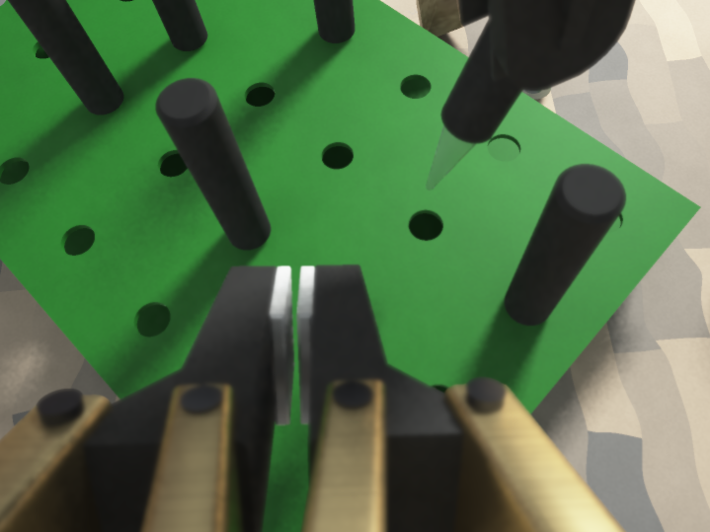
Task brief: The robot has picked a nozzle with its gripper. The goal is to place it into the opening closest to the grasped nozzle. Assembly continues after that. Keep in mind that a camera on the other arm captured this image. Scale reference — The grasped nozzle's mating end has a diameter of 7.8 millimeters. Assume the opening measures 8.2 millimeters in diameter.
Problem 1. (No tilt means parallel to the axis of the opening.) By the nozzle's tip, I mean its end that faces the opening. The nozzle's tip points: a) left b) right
a
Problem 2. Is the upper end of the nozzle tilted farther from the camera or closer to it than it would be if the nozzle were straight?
farther
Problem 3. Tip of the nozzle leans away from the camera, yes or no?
No
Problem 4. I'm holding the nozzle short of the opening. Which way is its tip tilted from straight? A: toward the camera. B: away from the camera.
A
